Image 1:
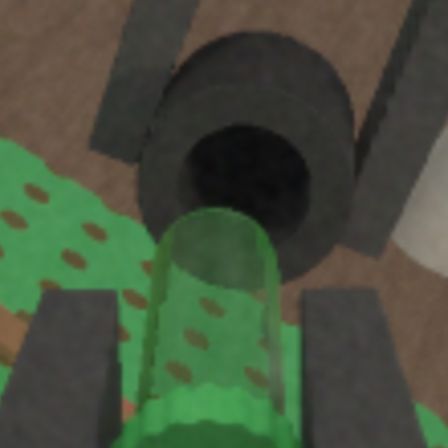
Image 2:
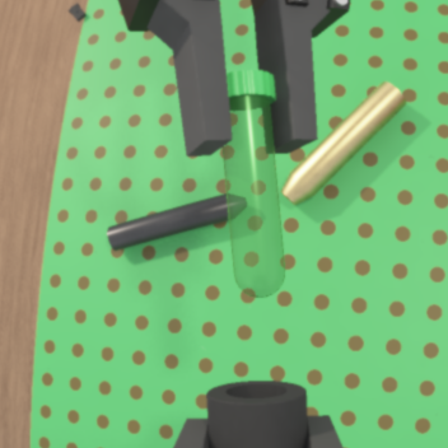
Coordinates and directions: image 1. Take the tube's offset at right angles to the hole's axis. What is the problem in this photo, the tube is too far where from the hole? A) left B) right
A
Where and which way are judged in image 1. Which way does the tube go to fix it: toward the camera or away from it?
Away from the camera, 1.1 mm.
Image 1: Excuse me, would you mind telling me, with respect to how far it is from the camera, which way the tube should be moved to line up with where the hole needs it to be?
Farther from the camera
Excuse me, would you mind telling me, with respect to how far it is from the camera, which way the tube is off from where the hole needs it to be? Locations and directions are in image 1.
Too near the camera
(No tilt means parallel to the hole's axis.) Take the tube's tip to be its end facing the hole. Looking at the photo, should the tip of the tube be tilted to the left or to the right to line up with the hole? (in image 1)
To the right.
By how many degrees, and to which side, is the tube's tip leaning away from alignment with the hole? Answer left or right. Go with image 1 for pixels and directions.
4 degrees, left
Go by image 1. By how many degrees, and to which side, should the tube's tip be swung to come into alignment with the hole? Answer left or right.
4 degrees, right
